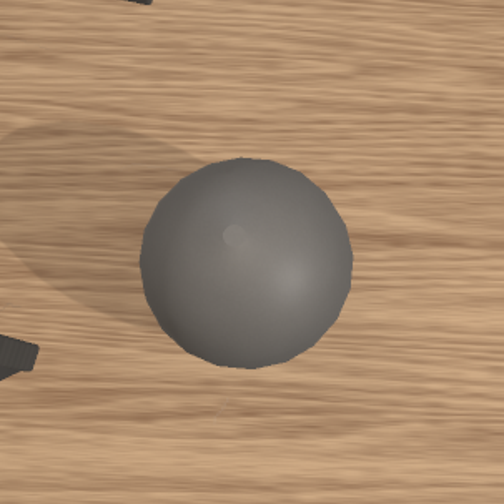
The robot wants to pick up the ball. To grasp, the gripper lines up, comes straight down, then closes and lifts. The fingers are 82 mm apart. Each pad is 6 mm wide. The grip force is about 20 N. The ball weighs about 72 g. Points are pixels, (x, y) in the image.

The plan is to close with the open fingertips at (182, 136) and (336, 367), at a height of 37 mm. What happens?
It's held firmly, and lifts cleanly.
